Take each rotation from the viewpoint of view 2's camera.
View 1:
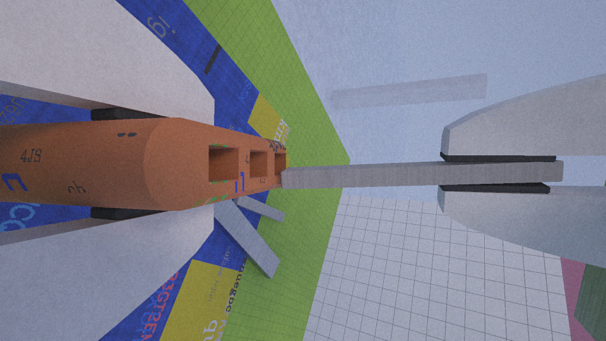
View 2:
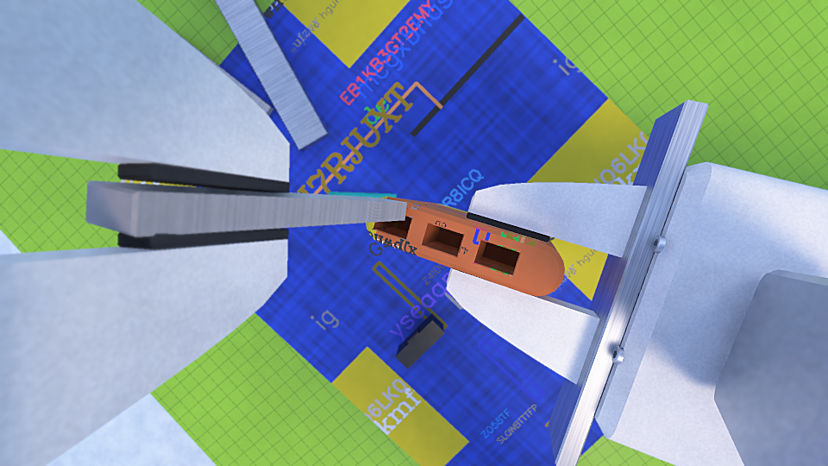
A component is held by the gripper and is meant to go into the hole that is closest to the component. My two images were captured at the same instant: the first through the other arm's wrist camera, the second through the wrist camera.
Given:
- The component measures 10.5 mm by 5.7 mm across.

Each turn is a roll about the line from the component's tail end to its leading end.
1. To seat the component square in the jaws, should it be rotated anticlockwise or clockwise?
anticlockwise
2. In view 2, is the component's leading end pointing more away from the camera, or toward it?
away
